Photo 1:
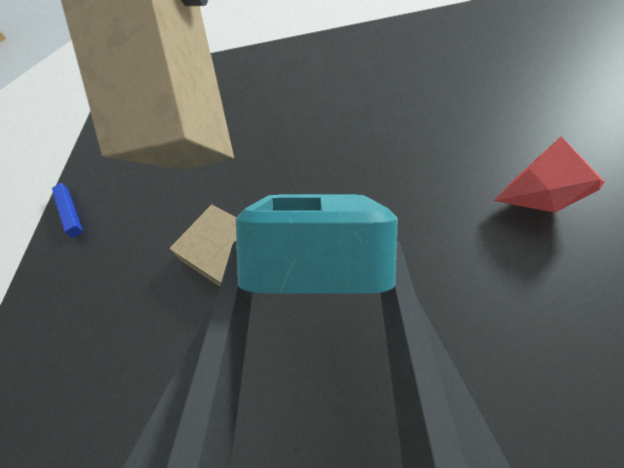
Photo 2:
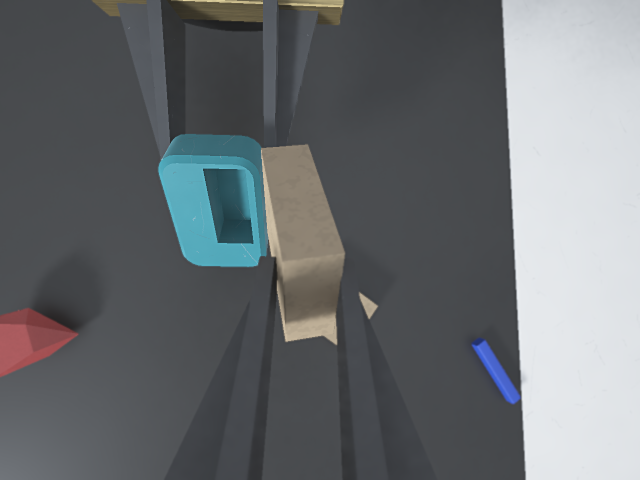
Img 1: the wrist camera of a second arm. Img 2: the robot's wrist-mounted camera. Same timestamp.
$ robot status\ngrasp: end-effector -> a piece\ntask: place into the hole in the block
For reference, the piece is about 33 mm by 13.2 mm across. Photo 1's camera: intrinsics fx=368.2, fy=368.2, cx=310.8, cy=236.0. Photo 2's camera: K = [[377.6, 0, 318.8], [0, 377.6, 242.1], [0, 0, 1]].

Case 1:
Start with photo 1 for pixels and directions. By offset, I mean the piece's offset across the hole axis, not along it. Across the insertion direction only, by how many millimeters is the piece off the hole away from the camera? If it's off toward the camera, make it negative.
-11.4 mm

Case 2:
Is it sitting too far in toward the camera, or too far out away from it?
Too far in toward the camera

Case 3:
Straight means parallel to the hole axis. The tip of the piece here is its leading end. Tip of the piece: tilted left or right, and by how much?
Right by 11°

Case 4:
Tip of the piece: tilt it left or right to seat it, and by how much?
Left by 11°

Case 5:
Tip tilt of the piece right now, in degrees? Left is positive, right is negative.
-11°

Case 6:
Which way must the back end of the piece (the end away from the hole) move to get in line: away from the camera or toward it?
Toward it

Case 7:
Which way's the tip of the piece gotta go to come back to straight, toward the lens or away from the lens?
Away

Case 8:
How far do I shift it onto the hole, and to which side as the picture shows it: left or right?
23.3 mm to the right

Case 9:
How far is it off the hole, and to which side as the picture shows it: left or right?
23.3 mm to the left

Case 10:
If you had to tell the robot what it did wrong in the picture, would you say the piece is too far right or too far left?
I'd say it's too far left.
